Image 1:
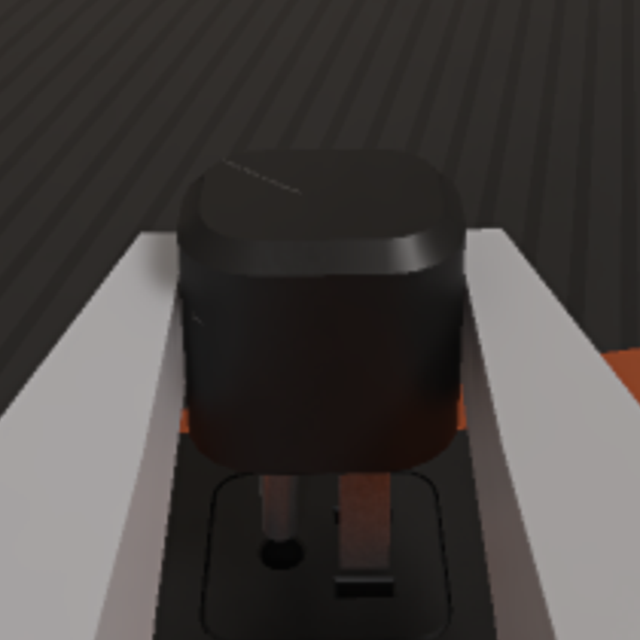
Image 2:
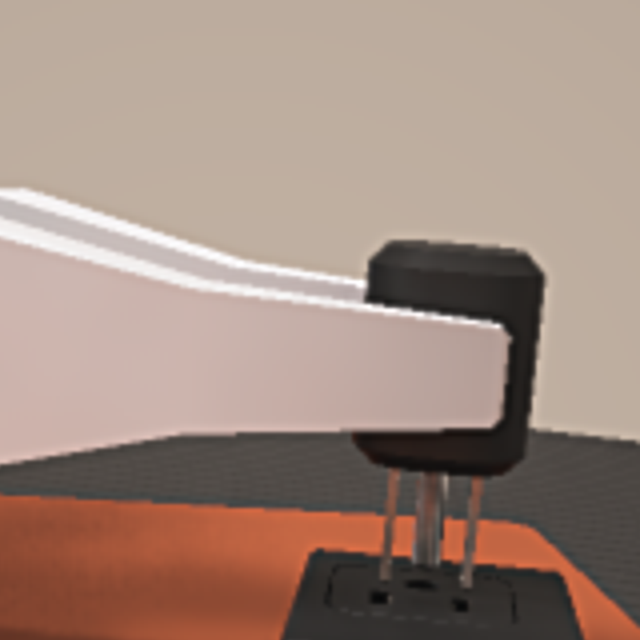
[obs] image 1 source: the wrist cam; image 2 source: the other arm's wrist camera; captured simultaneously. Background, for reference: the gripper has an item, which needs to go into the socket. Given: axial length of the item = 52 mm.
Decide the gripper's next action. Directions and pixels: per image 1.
It's lined up and straight, so slide it straight in.
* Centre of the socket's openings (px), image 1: (325, 550)
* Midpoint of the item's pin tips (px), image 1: (324, 529)
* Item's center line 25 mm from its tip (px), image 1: (323, 376)
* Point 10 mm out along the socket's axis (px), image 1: (325, 492)
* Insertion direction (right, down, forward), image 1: [0.00, 0.93, 0.37]
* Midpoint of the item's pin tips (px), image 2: (425, 573)
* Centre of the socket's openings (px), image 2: (421, 593)
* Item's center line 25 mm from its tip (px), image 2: (440, 419)
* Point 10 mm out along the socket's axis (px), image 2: (427, 532)
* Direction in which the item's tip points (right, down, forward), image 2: [-0.07, 0.97, 0.21]
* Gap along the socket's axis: 3 mm
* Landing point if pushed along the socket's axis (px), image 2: (423, 593)
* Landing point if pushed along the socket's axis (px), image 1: (324, 548)
